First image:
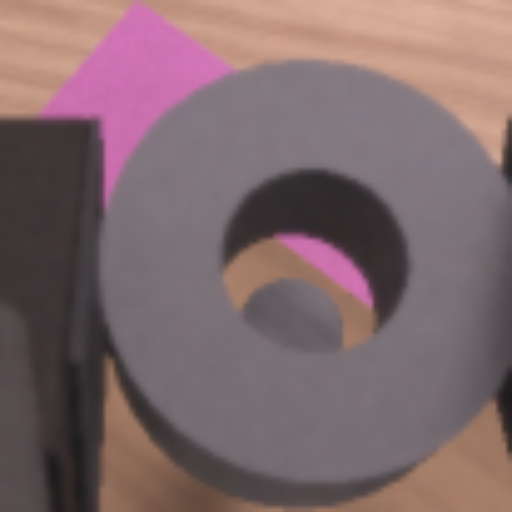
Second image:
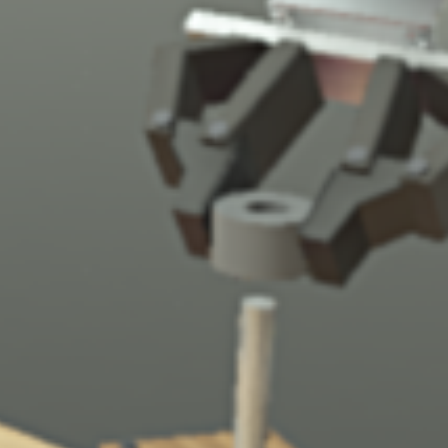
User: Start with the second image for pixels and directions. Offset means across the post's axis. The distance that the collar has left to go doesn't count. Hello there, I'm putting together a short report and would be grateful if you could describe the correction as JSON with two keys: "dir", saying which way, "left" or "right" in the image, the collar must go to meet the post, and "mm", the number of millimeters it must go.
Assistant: {"dir": "left", "mm": 0.8}
